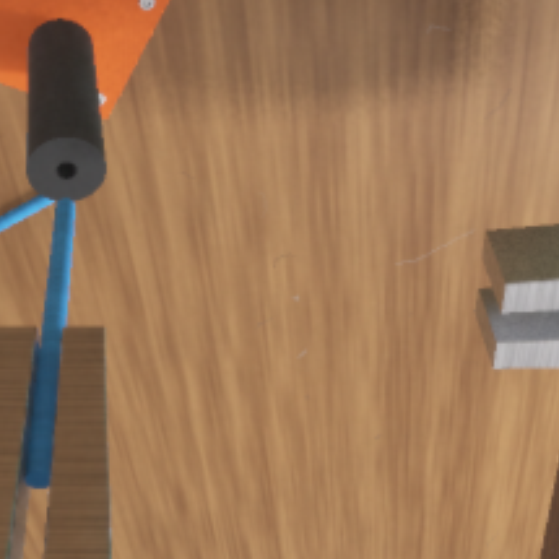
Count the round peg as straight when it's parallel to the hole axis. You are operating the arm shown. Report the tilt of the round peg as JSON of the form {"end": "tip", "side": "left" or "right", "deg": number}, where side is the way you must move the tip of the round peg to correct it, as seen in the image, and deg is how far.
{"end": "tip", "side": "left", "deg": 5}
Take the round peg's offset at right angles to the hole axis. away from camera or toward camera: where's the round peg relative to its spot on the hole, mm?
away from camera, 1.3 mm
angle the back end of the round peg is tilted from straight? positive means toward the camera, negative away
+2°
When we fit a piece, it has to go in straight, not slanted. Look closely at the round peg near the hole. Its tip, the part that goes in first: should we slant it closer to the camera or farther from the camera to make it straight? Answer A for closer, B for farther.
A
